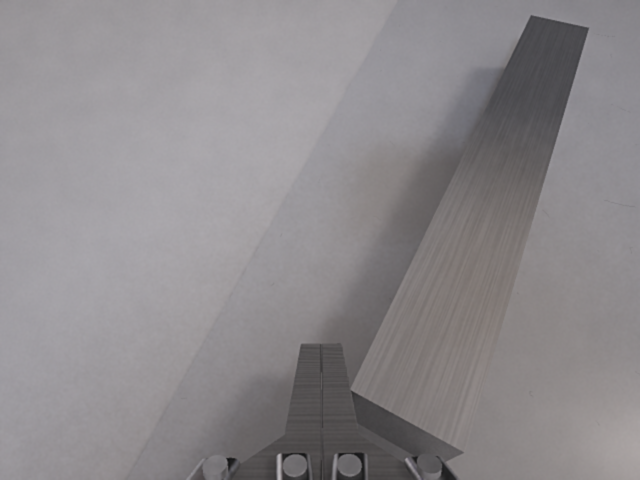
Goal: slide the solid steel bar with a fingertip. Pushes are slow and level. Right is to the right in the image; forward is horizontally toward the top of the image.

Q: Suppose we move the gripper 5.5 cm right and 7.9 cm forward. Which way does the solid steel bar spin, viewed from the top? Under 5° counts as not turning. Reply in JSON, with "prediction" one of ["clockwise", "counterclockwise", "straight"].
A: {"prediction": "straight"}
